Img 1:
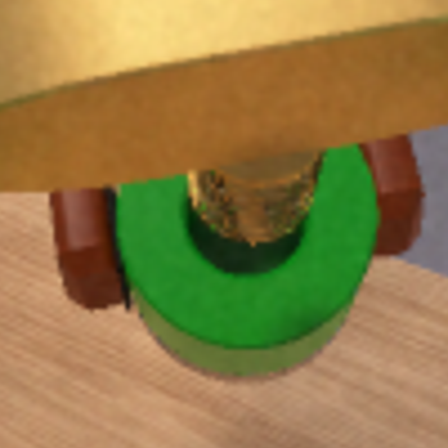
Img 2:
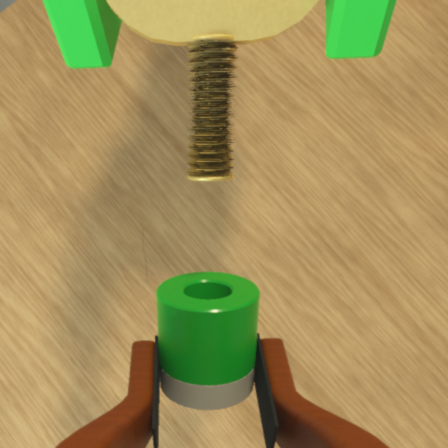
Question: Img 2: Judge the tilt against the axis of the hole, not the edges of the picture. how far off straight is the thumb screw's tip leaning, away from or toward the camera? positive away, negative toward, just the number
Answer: -2°

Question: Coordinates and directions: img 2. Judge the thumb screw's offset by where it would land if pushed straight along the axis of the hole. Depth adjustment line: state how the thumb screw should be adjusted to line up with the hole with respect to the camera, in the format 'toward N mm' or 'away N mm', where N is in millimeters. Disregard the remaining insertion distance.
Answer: toward 2 mm
